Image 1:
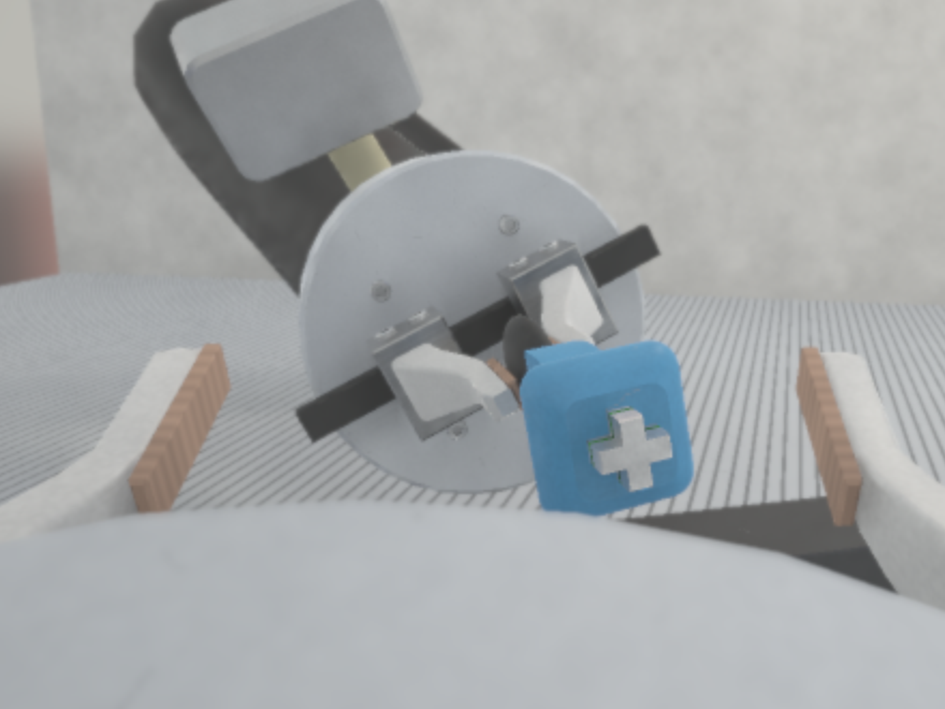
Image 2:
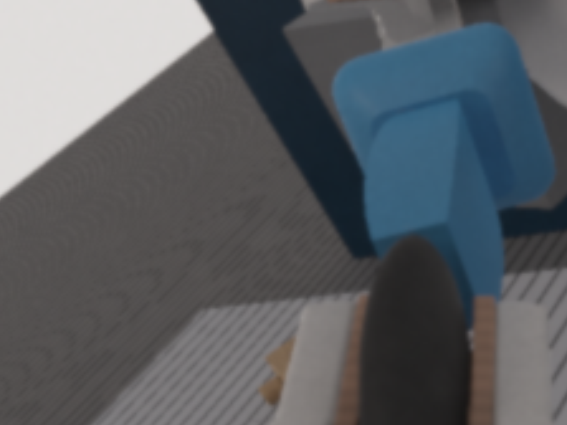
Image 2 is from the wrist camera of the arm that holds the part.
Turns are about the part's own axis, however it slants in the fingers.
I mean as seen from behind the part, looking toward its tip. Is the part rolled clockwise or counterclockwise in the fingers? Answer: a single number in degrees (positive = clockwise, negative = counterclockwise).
-17
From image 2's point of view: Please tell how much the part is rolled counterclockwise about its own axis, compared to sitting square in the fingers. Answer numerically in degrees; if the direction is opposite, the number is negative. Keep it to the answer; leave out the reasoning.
17
